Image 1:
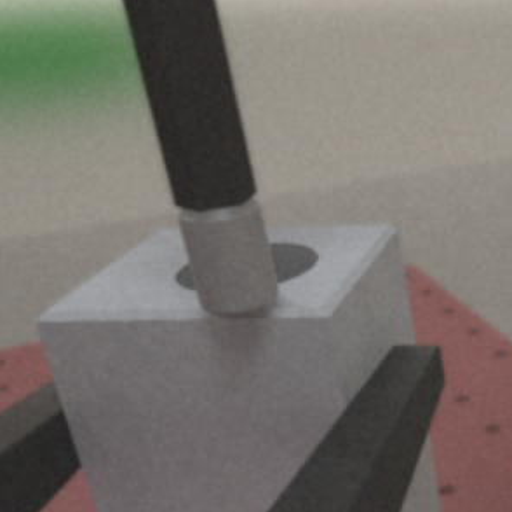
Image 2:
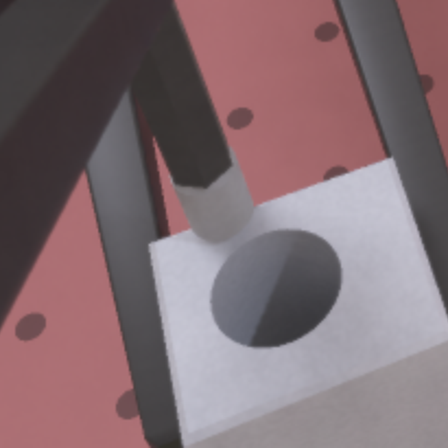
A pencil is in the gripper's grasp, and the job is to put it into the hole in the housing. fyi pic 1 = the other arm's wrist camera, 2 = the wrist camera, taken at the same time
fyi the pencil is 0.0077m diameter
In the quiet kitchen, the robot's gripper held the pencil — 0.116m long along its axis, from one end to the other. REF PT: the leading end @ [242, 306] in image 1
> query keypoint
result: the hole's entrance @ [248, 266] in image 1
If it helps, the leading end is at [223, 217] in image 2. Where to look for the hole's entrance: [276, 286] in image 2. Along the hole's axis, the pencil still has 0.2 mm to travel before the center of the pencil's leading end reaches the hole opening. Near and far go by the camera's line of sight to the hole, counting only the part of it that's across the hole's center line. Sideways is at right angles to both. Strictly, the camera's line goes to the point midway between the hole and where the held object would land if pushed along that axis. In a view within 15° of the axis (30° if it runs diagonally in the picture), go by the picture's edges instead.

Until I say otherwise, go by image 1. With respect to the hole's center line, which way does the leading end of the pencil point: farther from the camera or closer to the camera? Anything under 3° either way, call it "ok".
ok
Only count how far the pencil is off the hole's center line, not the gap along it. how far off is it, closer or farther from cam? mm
closer, 12 mm
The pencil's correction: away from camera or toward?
Away from the camera.
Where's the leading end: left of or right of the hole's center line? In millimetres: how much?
left, 1 mm
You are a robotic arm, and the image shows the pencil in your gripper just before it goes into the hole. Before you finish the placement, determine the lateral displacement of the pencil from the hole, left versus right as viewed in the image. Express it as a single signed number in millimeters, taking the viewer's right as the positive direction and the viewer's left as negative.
-1 mm
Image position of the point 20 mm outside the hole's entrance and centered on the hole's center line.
[209, 90]
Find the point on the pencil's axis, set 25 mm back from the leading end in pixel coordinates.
[184, 61]
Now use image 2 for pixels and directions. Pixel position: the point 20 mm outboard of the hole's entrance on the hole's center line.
[238, 191]
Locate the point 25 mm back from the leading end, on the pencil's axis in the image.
[172, 91]
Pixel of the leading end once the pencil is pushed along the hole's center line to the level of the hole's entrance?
[223, 218]
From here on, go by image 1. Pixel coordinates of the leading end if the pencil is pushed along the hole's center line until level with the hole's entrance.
[242, 307]
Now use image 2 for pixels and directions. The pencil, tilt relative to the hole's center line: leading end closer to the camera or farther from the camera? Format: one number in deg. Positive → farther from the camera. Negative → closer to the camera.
0
